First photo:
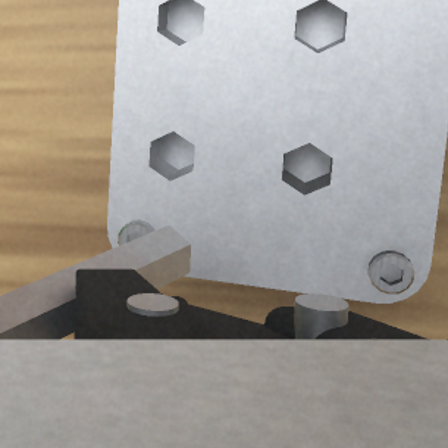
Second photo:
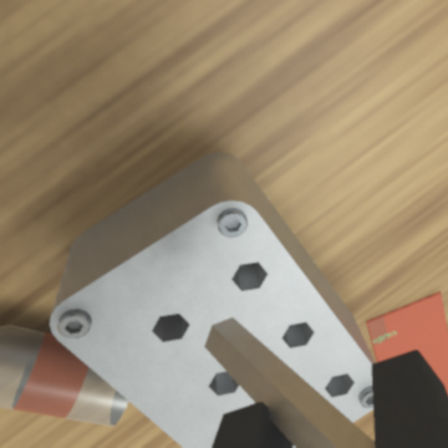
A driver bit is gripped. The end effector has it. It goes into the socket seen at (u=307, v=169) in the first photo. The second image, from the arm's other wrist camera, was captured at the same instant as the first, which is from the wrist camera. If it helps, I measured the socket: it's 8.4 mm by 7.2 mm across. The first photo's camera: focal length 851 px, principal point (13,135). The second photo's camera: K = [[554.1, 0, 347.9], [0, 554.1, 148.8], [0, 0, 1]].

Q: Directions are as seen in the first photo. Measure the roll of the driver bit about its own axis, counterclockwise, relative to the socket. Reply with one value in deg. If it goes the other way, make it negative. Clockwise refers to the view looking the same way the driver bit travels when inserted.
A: 1.7
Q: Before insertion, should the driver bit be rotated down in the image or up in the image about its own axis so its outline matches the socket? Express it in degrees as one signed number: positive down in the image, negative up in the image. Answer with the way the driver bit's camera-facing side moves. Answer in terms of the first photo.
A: 1.7
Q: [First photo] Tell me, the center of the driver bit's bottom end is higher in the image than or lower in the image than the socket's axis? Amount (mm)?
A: lower, 7.8 mm
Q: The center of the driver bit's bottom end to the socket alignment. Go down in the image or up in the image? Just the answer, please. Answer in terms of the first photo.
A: up
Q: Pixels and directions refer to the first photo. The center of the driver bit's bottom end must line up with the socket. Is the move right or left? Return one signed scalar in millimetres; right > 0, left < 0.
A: 17.1
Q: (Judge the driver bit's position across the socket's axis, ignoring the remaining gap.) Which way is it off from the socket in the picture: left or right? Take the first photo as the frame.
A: Left
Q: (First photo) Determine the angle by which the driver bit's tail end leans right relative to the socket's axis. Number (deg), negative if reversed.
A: -22.3
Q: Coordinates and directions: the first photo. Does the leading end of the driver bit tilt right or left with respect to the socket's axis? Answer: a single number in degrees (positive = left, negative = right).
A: -22.3
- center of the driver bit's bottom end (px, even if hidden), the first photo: (170,252)
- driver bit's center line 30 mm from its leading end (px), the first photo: (27,318)
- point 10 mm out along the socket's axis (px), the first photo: (306,182)
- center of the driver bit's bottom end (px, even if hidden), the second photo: (224,337)
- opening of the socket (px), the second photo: (171,327)
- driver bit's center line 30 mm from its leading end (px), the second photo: (309,421)
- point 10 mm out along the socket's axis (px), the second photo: (171,358)
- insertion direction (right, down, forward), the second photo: [-0.29, -0.36, 0.88]
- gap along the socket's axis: 24.9 mm
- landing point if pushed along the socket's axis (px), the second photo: (213,262)
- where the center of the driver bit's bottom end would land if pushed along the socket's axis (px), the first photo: (194,208)
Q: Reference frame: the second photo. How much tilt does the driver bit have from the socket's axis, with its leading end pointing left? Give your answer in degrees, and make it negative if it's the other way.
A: 17.9
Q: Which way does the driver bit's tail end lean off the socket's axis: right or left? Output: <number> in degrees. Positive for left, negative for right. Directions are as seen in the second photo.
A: -17.9
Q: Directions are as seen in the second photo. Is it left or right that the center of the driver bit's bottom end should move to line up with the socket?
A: left
